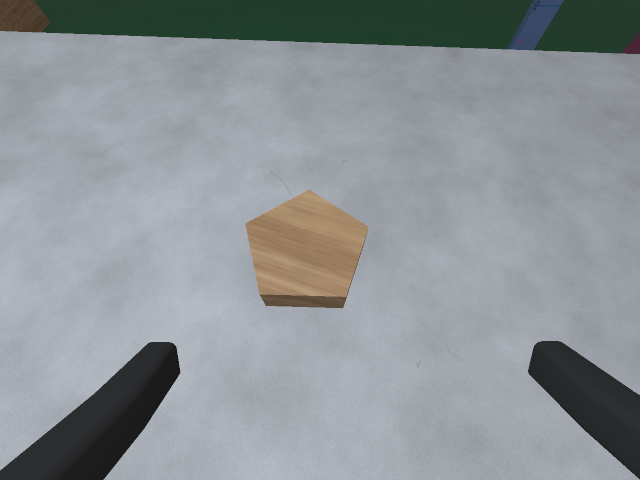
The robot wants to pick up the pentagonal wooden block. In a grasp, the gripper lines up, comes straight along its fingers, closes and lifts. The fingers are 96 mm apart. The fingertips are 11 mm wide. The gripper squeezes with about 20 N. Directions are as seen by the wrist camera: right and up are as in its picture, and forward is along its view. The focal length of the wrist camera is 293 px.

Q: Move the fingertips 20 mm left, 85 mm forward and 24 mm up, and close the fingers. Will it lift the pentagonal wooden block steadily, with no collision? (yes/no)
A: no

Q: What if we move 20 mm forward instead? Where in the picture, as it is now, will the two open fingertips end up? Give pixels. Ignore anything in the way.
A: [206, 335] and [488, 335]

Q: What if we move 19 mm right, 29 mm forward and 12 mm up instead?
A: [267, 296] and [526, 295]
